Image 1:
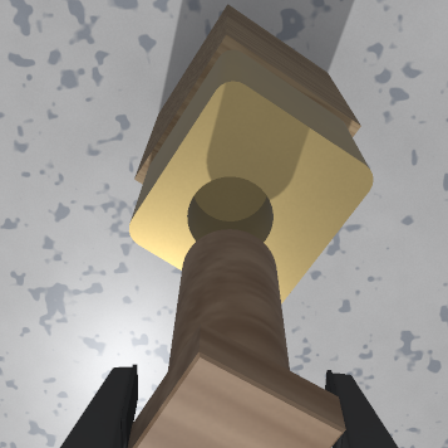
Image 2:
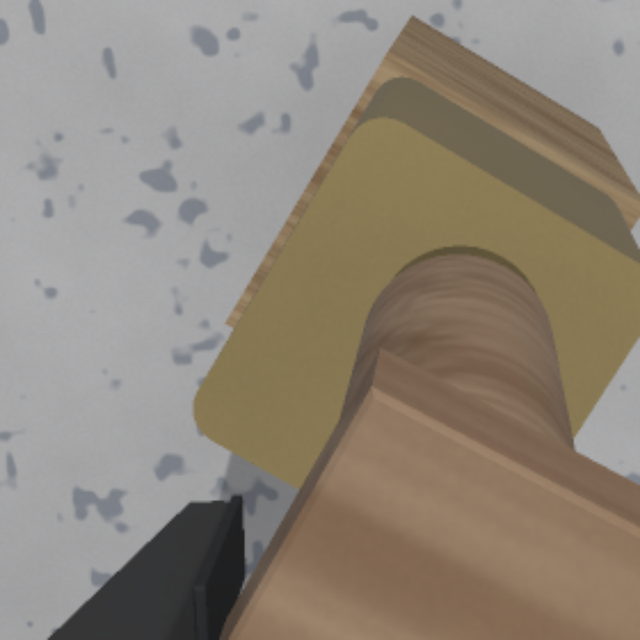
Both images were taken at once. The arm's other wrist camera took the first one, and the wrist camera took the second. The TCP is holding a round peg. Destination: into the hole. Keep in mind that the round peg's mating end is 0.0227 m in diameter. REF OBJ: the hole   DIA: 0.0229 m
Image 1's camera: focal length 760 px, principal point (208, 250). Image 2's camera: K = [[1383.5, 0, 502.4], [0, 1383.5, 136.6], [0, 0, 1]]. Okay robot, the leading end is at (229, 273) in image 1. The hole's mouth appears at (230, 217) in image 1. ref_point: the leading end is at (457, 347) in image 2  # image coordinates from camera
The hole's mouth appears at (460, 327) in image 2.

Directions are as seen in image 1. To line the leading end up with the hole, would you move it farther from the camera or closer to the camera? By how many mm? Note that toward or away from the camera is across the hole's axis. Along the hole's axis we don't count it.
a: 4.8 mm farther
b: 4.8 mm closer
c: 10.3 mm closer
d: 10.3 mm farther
b

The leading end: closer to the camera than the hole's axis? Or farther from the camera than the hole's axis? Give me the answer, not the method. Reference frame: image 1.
Farther
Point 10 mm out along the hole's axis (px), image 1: (230, 232)
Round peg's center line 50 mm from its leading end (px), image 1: (228, 393)
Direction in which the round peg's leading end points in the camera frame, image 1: [0.03, -0.40, 0.92]
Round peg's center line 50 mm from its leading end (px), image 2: (451, 532)
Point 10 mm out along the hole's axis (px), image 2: (459, 350)
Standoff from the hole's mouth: 24.2 mm
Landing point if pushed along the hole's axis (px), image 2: (459, 293)
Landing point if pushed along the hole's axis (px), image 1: (229, 234)

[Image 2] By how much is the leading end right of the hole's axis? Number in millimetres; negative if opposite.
-0.2
